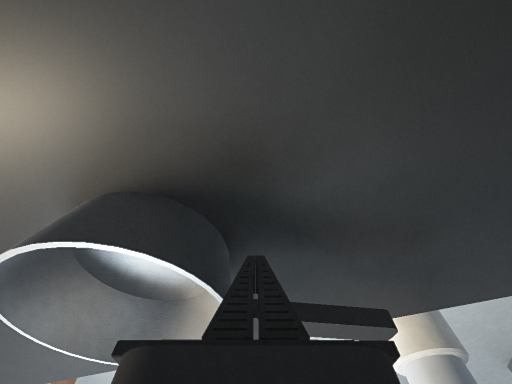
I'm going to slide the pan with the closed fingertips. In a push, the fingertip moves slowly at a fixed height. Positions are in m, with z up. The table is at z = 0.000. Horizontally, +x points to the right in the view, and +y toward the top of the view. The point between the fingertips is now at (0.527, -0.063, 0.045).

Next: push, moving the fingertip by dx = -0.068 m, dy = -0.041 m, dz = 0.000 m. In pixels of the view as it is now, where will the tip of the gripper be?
(159, 296)

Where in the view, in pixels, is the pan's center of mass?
(151, 276)

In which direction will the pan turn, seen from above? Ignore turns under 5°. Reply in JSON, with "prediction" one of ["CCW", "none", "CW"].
{"prediction": "none"}

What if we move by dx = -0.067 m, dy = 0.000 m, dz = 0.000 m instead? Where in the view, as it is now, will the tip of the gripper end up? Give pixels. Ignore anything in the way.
(143, 257)

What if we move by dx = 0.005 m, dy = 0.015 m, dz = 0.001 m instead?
(265, 241)

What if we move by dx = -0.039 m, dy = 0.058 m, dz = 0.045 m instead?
(118, 250)

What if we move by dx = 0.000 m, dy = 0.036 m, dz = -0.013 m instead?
(256, 195)

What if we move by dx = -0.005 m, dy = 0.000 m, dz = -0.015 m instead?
(247, 239)

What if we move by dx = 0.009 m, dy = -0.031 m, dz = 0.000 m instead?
(269, 287)
